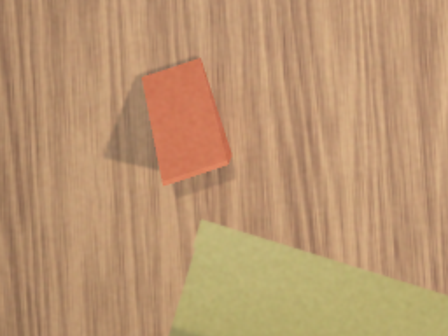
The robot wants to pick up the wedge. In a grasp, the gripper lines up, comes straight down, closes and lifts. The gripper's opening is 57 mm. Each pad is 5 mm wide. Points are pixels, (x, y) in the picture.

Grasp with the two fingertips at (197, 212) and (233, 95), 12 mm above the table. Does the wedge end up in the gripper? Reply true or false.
false
